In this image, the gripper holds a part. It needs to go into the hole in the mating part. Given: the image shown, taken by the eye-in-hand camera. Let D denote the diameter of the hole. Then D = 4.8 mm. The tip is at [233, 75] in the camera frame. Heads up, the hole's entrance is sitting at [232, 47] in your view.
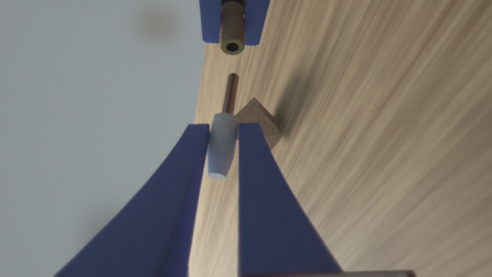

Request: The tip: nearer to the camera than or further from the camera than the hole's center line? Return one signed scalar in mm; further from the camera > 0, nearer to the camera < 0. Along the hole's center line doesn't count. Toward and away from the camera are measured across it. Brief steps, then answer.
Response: Tip at [233, 75], hole at [232, 47]
Gap along the axis ≈ 11.9 mm
Pushed straight in, it lands at [233, 49]
Its miss has a component of 2.4 px further from the camera
Scale that way ≈ 1.87 px/mm
Offset = 2.4 / 1.87 = 1.3 mm
Final answer: 1.3
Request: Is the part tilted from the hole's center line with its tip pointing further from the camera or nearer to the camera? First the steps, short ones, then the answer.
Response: If it were straight, the part would be seen about 52° from end-on
It's seen about 55° from end-on
Its rear end leans 55 - 52 = 3° further from the camera, so its tip points nearer to the camera
Final answer: Nearer
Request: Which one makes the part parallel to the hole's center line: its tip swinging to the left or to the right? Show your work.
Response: Tip at [233, 75]
30 mm back along its center line: [220, 152]
If it were straight, that would be at [234, 151]
The difference has a component of 14.2 px to the left
At about 3.14 px/mm, that's 14.2 / 3.14 = 4.5 mm
Its rear end leans asin(4.5 / 30) = 9° that way, so its tip points to the right
Final answer: Left
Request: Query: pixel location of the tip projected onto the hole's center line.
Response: [232, 73]
